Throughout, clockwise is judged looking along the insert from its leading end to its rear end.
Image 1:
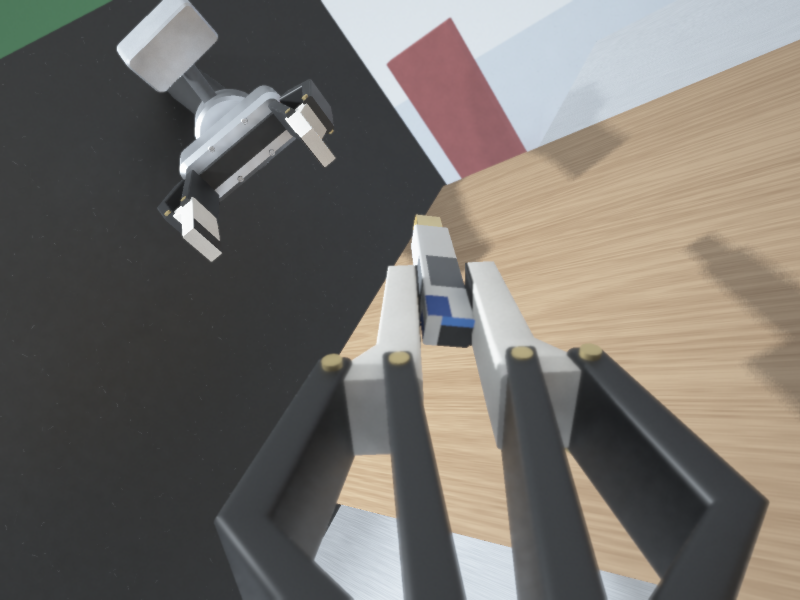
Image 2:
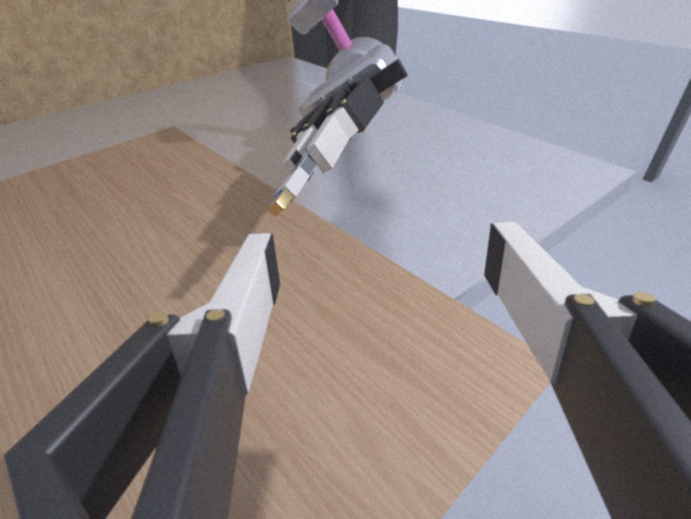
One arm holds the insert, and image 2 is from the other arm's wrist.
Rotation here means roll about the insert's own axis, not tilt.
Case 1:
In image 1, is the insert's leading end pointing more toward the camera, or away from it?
Away
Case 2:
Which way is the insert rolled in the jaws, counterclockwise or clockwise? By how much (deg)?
Counterclockwise, 10°
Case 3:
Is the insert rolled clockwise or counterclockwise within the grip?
Counterclockwise
